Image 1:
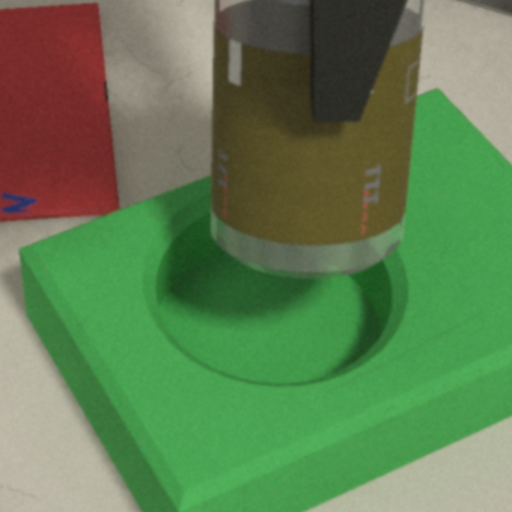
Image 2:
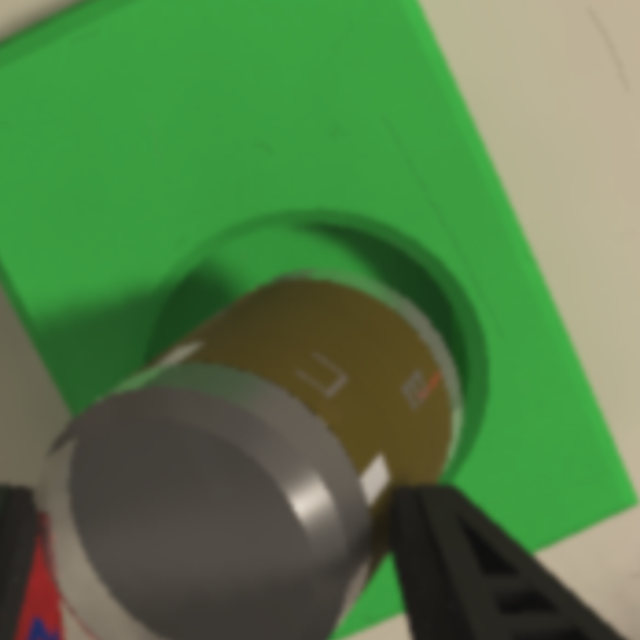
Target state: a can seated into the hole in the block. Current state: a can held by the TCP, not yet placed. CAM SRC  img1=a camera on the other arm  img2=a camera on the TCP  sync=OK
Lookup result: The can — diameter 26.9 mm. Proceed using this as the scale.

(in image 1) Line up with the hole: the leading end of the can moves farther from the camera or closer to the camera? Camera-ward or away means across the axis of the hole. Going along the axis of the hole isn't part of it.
Farther
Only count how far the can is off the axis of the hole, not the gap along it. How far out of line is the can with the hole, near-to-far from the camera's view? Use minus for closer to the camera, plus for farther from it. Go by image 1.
-1.5 mm
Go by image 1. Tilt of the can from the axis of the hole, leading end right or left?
Right
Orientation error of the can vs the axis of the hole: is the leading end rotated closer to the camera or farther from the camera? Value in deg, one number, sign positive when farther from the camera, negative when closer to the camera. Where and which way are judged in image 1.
-22.3
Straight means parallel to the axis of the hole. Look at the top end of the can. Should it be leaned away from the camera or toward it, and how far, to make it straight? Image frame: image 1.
Toward the camera, 22.3 degrees
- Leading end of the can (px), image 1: [305, 241]
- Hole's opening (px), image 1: [274, 278]
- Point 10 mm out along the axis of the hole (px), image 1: [279, 234]
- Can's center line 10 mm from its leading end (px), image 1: [308, 176]
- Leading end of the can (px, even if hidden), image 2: [336, 392]
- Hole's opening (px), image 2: [308, 387]
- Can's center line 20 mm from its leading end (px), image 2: [265, 465]
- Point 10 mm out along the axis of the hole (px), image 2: [314, 421]
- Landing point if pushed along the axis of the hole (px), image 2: [328, 357]
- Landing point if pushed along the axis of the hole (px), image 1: [298, 289]
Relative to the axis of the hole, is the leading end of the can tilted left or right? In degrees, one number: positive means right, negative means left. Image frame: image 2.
22.3
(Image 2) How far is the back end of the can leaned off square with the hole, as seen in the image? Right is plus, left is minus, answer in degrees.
-22.3°
